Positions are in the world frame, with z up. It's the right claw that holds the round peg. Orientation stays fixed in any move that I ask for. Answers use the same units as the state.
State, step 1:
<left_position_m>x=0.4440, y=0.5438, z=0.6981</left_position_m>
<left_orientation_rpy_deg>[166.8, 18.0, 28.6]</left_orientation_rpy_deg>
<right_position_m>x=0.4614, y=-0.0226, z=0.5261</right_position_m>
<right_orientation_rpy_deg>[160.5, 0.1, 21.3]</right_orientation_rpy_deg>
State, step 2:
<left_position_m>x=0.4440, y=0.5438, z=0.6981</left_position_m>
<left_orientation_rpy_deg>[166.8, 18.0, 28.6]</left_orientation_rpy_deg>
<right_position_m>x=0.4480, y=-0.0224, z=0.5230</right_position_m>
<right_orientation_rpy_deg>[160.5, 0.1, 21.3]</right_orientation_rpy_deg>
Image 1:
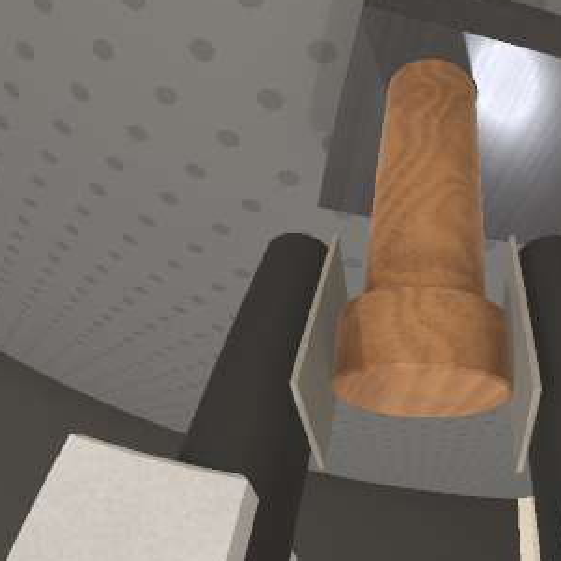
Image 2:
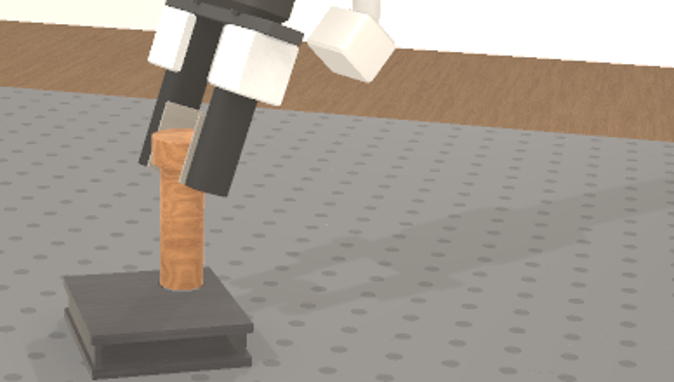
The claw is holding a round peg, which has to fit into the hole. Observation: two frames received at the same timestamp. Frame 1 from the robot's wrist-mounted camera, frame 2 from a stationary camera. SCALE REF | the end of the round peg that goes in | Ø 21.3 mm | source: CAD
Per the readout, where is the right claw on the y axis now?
-0.0224 m
